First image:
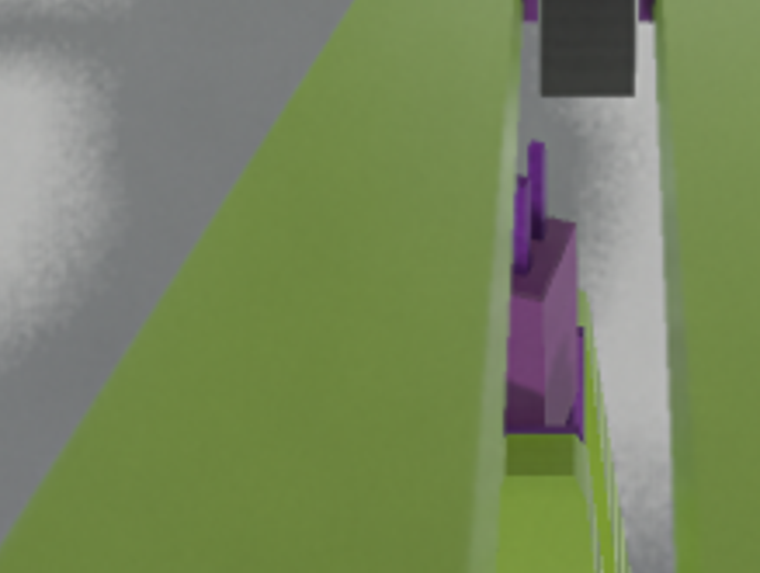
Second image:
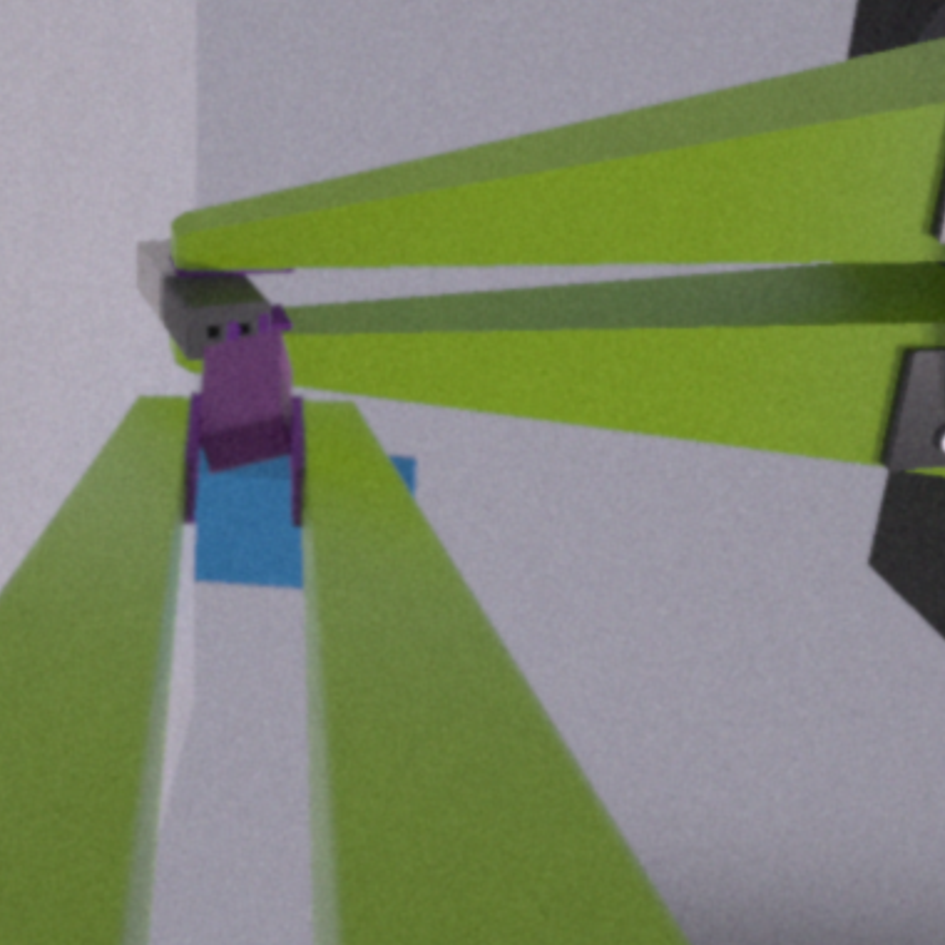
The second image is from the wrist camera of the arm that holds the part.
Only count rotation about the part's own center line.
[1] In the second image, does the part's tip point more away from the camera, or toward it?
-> away
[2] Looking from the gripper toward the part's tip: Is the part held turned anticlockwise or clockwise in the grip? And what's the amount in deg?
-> 17° anticlockwise
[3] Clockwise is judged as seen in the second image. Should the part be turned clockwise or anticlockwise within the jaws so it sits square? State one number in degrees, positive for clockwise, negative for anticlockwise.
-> 17
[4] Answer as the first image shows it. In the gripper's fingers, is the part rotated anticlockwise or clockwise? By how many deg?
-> 17° clockwise
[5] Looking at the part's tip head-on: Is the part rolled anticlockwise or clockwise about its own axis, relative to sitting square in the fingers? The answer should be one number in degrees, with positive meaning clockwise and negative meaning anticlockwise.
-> 17
